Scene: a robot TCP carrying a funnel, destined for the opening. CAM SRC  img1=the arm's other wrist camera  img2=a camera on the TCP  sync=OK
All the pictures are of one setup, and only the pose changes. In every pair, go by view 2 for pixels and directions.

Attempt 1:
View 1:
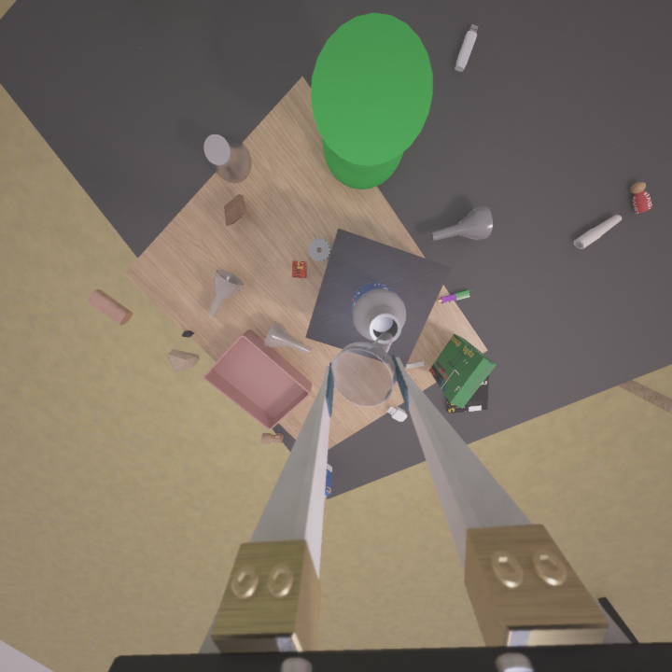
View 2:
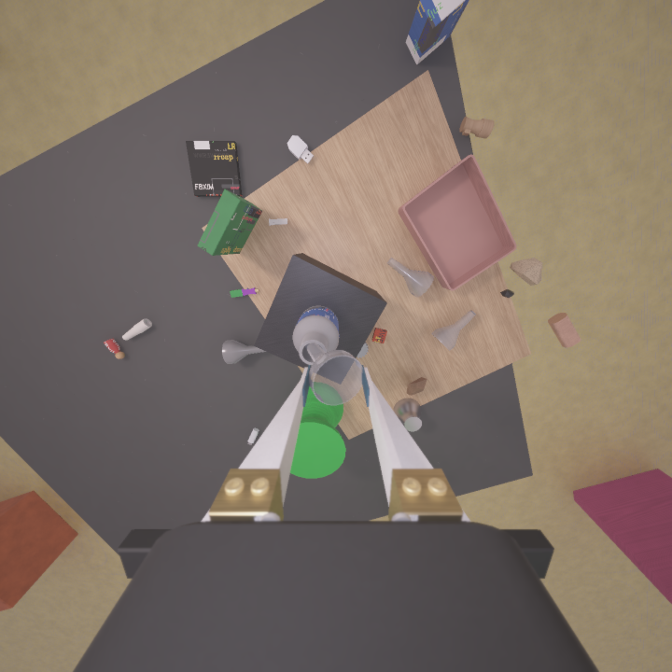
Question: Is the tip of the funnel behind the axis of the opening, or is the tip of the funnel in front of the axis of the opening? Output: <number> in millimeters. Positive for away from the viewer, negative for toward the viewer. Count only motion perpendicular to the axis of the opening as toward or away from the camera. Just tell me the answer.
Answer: -6.3
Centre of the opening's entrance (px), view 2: (312, 352)
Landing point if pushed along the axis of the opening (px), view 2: (312, 346)
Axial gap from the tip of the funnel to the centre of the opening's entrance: 3.6 mm

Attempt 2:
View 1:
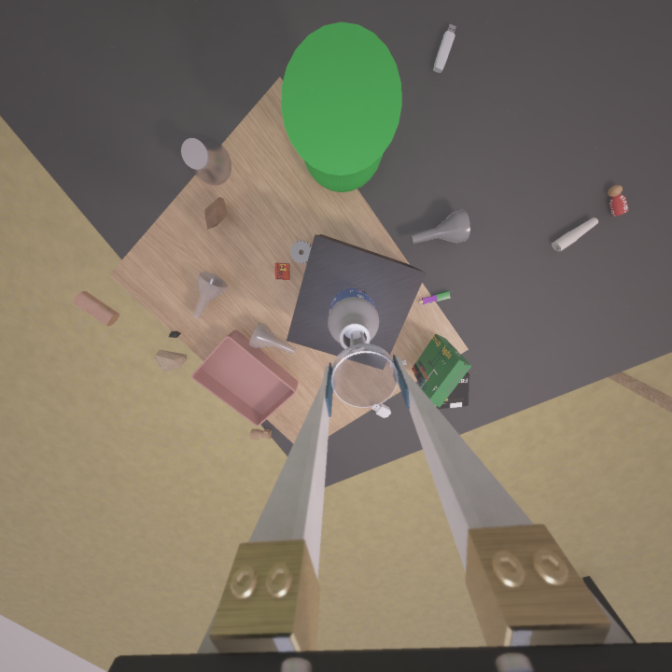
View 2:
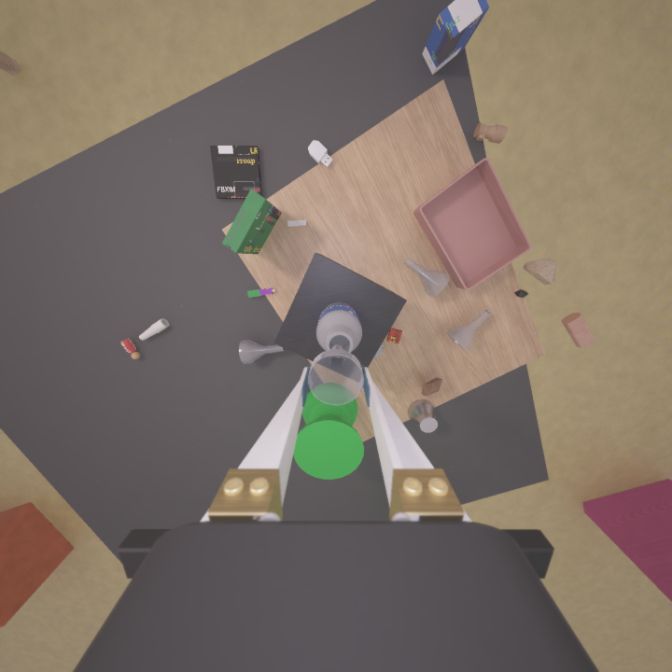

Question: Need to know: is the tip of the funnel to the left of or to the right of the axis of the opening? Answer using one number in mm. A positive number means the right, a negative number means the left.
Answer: -2.3

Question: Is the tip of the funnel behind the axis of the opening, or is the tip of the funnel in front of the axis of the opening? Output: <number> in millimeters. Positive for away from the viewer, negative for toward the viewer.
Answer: +3.4

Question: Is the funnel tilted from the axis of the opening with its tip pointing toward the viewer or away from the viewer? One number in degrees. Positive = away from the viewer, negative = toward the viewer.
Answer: +2
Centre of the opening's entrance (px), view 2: (339, 345)
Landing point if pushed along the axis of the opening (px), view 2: (337, 348)
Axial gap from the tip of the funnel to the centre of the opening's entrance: 4.5 mm

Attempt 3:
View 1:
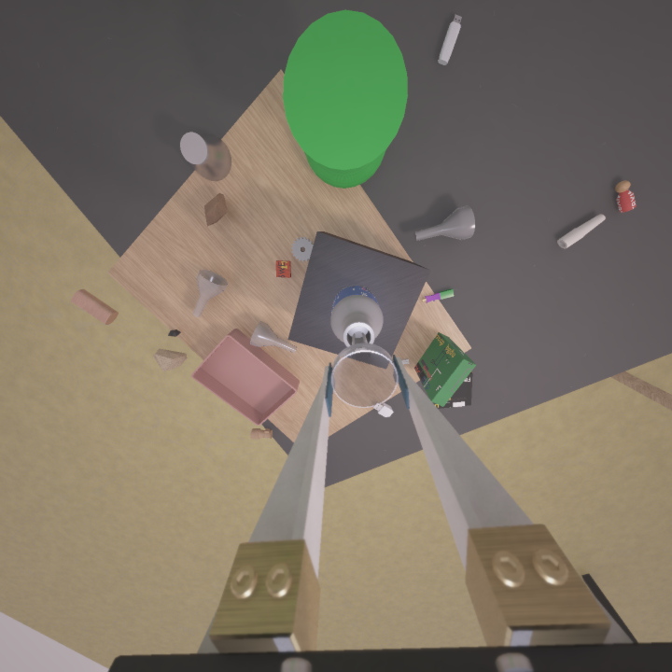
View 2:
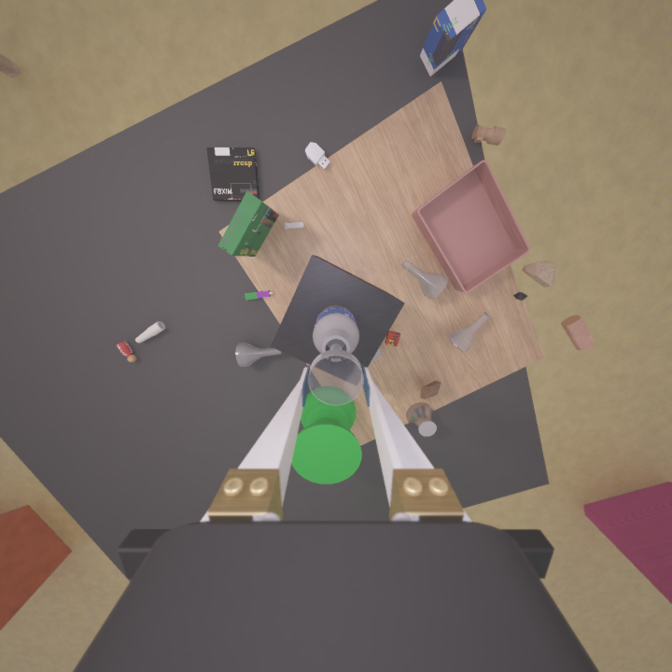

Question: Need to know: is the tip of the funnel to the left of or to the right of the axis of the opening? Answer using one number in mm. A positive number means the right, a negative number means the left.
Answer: 0.0

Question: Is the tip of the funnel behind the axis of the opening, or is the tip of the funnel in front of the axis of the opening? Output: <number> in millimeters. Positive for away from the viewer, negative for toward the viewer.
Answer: 0.0

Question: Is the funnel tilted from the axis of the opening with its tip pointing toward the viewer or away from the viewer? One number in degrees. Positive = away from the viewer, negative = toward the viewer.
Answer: 0
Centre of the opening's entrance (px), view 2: (335, 349)
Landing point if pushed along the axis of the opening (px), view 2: (335, 349)
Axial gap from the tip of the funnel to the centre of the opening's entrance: 0.2 mm

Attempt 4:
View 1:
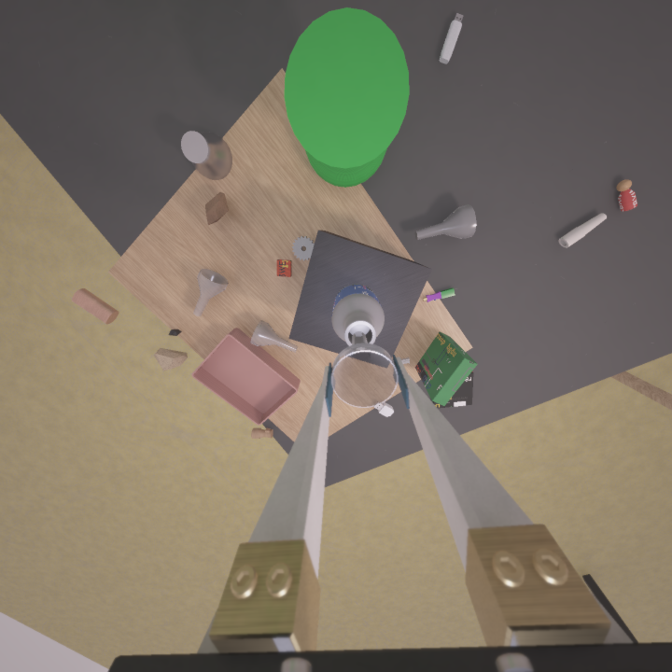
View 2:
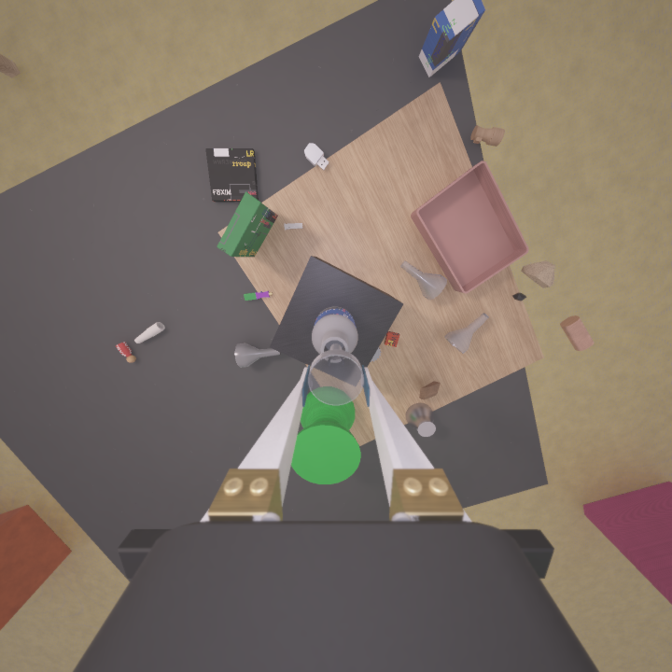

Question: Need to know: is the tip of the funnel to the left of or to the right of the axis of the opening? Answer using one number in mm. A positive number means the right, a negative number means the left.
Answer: +1.2

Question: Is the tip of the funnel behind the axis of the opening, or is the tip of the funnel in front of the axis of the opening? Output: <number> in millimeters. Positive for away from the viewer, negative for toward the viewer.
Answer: -1.2

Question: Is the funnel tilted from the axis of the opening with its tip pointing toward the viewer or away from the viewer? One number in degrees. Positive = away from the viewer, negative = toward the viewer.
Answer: 0
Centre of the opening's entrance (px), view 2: (334, 350)
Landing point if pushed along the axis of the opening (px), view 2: (335, 348)
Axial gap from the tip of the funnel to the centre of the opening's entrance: 0.2 mm

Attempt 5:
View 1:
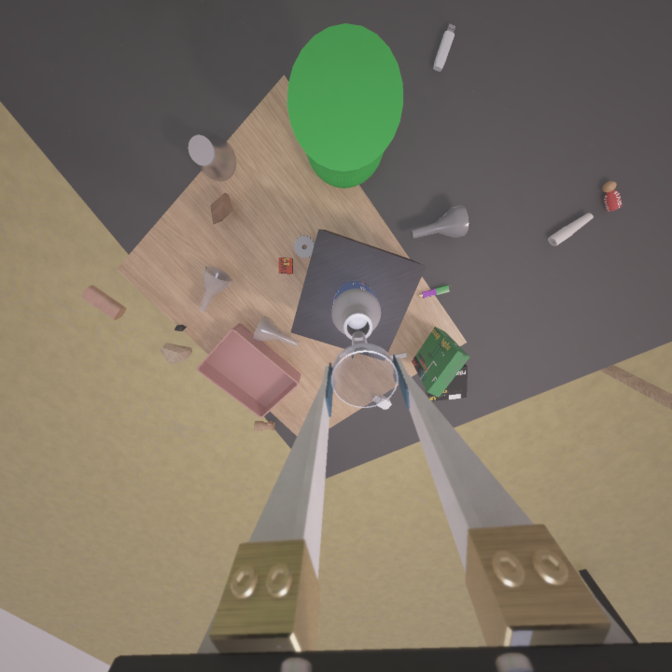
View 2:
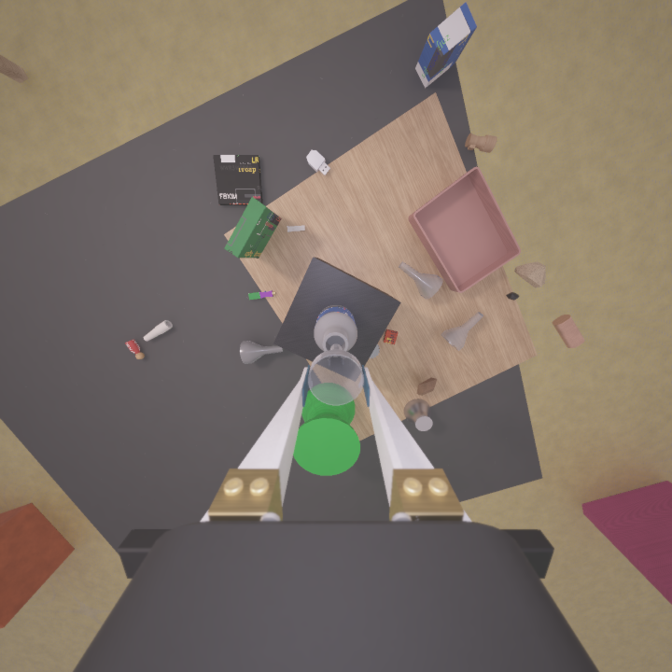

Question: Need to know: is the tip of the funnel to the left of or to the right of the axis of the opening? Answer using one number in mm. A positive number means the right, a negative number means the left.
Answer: +0.7

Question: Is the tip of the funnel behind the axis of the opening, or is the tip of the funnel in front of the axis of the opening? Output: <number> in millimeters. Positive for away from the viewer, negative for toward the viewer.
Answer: -1.6

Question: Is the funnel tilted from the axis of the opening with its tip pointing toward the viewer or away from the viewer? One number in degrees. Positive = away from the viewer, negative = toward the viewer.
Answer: 0
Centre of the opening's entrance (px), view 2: (335, 344)
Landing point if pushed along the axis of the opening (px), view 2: (336, 343)
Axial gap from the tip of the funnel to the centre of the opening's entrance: 17.6 mm
